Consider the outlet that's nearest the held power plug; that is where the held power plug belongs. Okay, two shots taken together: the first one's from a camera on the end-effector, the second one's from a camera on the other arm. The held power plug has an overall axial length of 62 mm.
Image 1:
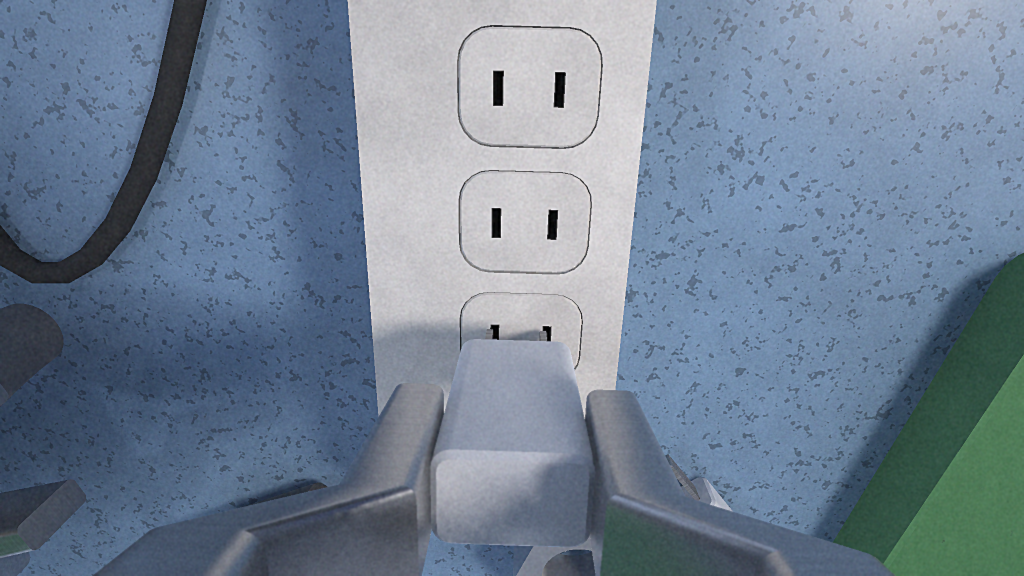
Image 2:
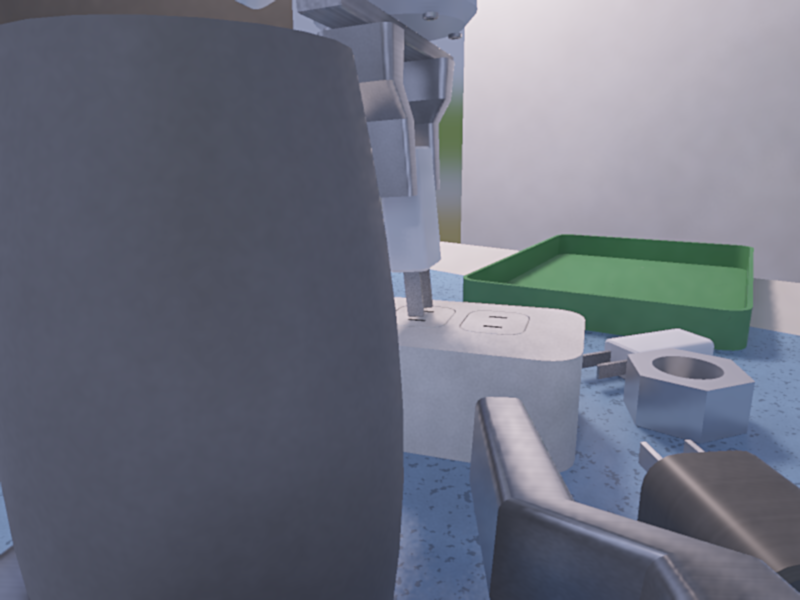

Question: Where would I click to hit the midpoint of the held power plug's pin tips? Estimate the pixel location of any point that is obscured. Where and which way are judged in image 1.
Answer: [516, 341]

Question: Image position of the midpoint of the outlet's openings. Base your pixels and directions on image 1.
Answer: [520, 338]

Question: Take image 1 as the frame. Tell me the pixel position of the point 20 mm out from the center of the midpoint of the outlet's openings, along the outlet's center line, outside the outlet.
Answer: [519, 381]

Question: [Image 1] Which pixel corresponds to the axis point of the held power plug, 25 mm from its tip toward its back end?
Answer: [514, 387]

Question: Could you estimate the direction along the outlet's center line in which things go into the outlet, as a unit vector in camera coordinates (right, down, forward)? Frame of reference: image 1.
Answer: [0.02, -0.38, 0.93]

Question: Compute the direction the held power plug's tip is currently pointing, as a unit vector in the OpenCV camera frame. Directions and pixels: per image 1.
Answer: [0.02, -0.28, 0.96]

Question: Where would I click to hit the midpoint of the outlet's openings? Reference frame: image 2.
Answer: [421, 315]

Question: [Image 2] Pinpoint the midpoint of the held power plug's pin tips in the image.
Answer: [420, 312]

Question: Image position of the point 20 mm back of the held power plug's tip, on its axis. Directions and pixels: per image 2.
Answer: [415, 261]

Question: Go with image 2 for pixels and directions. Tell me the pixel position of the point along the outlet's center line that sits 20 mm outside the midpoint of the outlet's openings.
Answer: [421, 265]

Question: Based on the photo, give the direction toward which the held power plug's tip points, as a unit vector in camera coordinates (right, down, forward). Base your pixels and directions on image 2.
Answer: [0.11, 0.97, 0.21]

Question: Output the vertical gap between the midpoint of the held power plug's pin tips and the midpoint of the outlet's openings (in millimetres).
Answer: 1.7

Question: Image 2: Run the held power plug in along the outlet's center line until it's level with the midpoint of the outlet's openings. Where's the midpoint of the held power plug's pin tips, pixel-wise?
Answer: [420, 316]

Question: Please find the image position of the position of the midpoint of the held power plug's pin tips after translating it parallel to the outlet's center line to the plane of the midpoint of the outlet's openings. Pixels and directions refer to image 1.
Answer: [516, 338]

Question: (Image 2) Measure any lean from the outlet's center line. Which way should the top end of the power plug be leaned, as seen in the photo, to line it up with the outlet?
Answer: Right

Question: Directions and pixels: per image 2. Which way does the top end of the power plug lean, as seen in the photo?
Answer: Left

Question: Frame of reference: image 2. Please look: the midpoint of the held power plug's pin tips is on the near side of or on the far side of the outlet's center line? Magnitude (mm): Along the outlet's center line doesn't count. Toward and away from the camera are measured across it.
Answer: 1.1 mm to the near side

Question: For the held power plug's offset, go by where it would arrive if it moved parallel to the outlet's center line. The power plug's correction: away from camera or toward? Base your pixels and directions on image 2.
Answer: Away from the camera.

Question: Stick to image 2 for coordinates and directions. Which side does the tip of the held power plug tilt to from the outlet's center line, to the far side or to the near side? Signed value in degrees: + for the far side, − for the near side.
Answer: -2
